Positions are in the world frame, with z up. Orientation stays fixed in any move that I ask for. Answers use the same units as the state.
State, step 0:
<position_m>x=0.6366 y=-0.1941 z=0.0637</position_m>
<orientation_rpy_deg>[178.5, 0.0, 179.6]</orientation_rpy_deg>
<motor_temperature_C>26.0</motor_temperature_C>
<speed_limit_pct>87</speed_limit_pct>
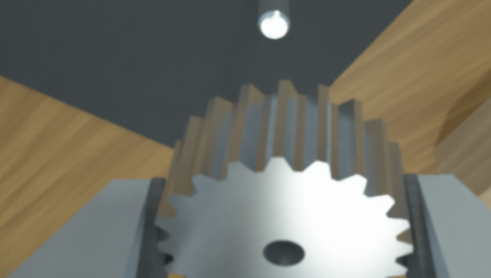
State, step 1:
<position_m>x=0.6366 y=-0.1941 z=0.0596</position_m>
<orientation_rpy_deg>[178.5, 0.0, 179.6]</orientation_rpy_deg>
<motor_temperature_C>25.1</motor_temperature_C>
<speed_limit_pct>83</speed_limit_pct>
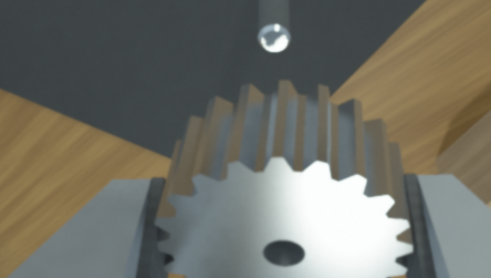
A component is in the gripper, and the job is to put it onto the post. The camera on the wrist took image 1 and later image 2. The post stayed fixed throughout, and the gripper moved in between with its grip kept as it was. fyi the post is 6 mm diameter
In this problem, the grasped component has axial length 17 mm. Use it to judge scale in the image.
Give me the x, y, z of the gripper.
x=0.6366 y=-0.1941 z=0.0596
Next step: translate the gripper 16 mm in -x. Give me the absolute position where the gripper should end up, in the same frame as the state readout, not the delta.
x=0.6206 y=-0.1941 z=0.0596
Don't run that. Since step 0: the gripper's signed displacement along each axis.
x=0.0000 y=0.0000 z=-0.0041
